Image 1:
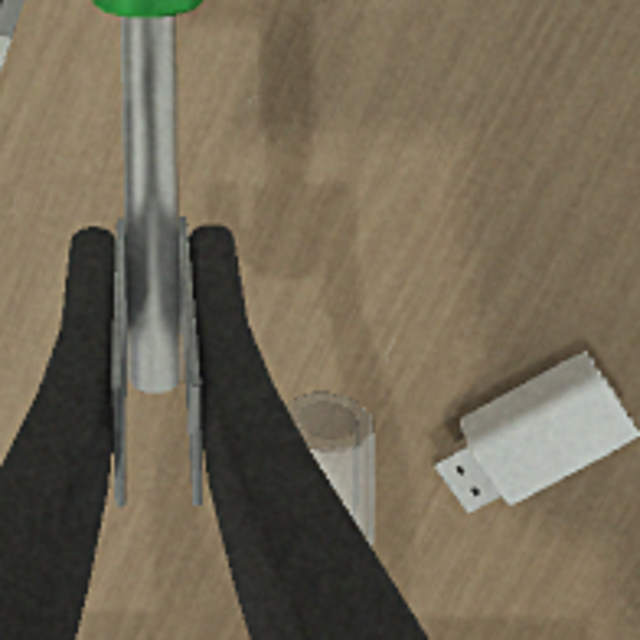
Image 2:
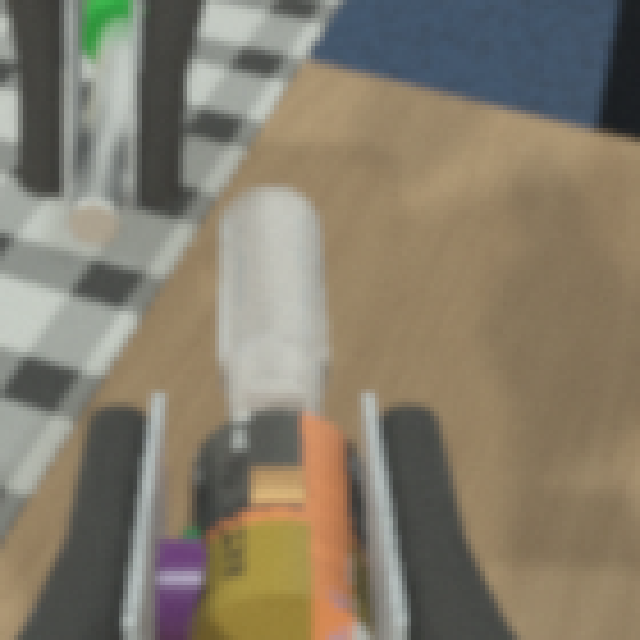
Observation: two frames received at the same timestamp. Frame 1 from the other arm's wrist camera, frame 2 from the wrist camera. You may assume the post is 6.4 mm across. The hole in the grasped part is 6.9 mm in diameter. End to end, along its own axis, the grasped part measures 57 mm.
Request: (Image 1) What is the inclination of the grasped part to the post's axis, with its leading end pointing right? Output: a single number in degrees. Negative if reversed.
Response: 0
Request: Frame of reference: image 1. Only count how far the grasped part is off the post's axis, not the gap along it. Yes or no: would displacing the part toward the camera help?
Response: No
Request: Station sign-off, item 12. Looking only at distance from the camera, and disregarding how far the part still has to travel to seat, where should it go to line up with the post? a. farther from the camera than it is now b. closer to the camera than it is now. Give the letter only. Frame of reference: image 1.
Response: a
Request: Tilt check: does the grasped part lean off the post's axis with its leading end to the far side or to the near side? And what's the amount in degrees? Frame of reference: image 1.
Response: 0°
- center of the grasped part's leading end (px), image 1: x=326, y=419
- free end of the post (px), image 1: x=154, y=379
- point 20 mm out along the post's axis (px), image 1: x=157, y=534
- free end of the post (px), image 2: x=93, y=224
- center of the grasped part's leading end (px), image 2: x=270, y=225
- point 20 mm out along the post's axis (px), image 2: x=74, y=339
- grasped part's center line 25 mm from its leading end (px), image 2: x=274, y=378
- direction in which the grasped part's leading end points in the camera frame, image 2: [0.02, -0.42, 0.91]
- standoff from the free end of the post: 3.1 mm
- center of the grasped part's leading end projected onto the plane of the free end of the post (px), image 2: x=269, y=209
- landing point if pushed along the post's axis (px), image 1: x=326, y=394
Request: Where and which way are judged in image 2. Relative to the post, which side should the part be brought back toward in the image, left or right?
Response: Left
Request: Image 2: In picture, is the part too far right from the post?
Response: Yes
